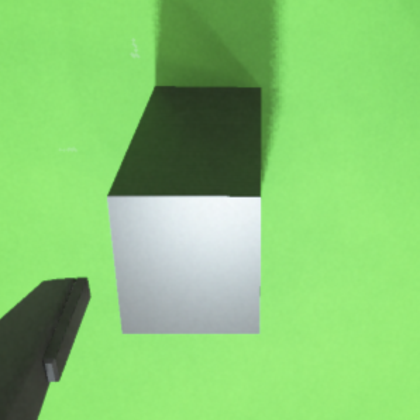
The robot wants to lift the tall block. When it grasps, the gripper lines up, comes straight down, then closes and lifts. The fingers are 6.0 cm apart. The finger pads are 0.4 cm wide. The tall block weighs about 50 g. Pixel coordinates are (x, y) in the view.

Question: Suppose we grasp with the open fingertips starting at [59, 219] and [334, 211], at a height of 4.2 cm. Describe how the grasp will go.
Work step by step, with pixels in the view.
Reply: Way in: clear.
The fingers overlap it by 2.0 cm from their tips.
Width at the pads: 2.7 cm
Once gripped, the pads press on it head-on.
Weight: about 50 g
Center of mass: [200, 194], 0.1 cm horizontally from the middle of where it's gripped
The pads can hold that.
Answer: It's held firmly, and lifts cleanly.
